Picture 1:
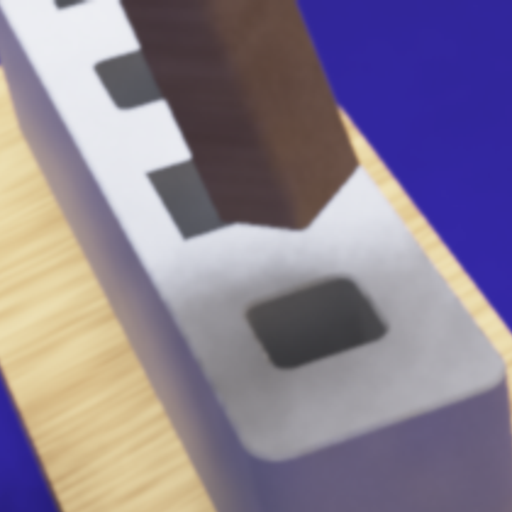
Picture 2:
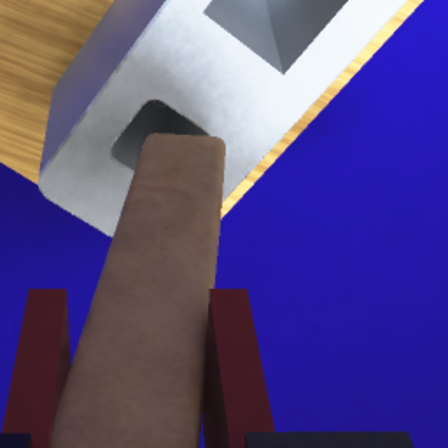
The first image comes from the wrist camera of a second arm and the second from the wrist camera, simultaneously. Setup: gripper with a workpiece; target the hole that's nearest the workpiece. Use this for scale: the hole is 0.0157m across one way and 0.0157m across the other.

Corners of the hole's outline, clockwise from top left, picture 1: [239, 306], [348, 270], [391, 333], [278, 371]
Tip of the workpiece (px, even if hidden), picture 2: [184, 172]
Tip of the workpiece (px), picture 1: [292, 195]
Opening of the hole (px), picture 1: [314, 319]
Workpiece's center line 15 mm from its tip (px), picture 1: [249, 97]
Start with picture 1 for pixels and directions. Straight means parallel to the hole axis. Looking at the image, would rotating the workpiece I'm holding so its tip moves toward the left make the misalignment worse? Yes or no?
No
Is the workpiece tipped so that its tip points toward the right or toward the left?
Its tip points toward the right.
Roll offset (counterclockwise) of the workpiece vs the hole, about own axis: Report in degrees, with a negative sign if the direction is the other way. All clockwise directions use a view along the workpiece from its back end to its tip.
36
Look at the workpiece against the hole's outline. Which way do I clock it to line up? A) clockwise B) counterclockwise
A
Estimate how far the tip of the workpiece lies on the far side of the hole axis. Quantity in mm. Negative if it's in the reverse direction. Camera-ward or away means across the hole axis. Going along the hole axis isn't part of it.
5.5
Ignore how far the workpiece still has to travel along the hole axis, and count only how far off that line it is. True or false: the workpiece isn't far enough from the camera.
False
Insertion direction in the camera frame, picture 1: [0.09, 0.71, 0.70]
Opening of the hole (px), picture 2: [160, 147]
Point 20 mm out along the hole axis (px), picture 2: [161, 201]
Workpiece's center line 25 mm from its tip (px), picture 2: [173, 228]
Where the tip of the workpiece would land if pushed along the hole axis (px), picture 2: [181, 131]
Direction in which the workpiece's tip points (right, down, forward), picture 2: [0.09, -0.56, 0.82]
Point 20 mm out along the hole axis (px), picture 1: [290, 191]
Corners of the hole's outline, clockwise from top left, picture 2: [151, 95], [214, 139], [167, 194], [106, 154]
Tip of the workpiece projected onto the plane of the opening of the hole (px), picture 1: [310, 295]
